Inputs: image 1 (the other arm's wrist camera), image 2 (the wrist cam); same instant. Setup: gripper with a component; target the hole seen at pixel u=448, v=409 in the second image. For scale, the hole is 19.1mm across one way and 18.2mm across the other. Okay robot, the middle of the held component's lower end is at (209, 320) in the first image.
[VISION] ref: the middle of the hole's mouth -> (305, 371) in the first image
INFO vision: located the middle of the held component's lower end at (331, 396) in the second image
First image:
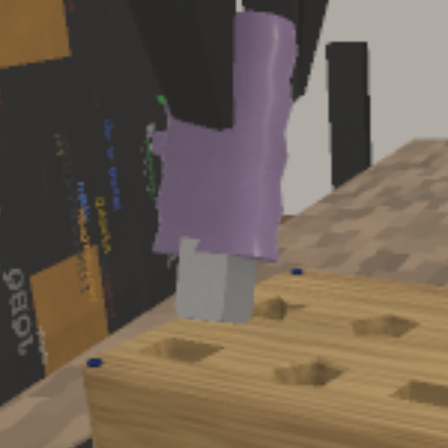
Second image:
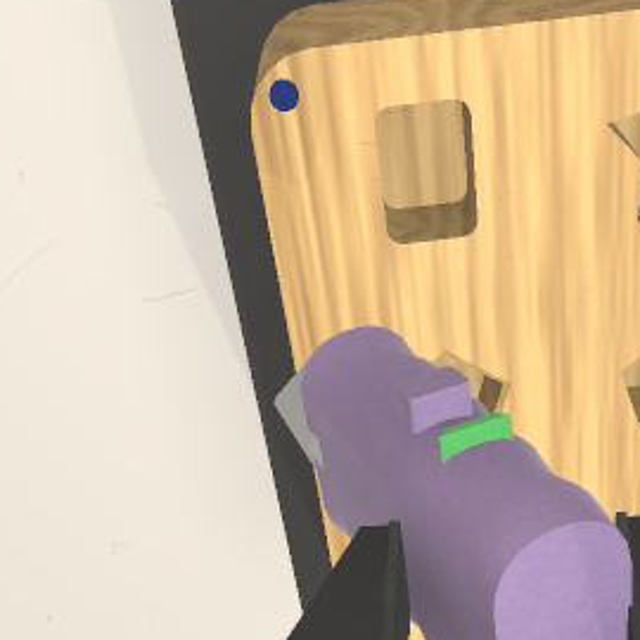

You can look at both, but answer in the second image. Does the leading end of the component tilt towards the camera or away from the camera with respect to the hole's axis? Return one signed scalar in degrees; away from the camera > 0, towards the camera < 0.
4

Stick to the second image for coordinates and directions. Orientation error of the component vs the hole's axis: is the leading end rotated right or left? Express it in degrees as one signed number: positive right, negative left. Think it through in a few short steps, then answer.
Leading end at (331, 396)
50 mm back along its center line: (482, 557)
If it were straight, that would be at (333, 613)
The difference has a component of 154.1 px right
At about 8.78 px/mm, that's 154.1 / 8.78 = 17.6 mm
Its back end leans asin(17.6 / 50) = 21° that way, so its leading end points left
Answer: -21

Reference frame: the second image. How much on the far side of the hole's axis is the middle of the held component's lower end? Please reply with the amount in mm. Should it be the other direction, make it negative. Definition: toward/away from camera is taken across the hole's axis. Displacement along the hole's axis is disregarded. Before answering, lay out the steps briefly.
The second image: leading end at (331, 396), hole at (448, 409)
The first image: leading end at (209, 320), hole at (305, 371)
Let g be the gap along the axis, d the offset away from the second image's camera, and s the offset to the right in the second image
s ≈ -18.4 mm
In the second image it looks -5.0 mm out along the axis: 0.5 g + 0.86 d + 0.08 s = -5.0
In the first image it looks 13.4 mm out along the axis: 0.94 g - 0.2 d + 0.28 s = 13.4
Solving: g = 16.8 mm, d = -13.9 mm
Answer: -13.9

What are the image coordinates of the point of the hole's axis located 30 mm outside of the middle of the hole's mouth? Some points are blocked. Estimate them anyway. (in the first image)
(298, 254)

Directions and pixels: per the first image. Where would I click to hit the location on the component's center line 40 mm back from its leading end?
(224, 149)

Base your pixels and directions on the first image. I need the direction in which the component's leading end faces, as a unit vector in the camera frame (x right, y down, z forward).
[-0.09, 0.99, 0.06]

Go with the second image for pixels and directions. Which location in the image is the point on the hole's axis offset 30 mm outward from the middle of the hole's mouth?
(467, 510)

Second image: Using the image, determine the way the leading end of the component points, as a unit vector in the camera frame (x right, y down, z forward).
[-0.41, -0.49, 0.77]

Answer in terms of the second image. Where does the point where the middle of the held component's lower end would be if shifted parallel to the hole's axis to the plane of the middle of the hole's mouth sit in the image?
(330, 345)

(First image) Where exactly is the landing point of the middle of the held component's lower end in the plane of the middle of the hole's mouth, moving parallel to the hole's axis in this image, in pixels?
(215, 387)

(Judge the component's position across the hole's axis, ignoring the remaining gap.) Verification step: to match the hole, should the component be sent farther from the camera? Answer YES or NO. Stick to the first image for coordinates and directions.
YES

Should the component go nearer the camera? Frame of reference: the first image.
No
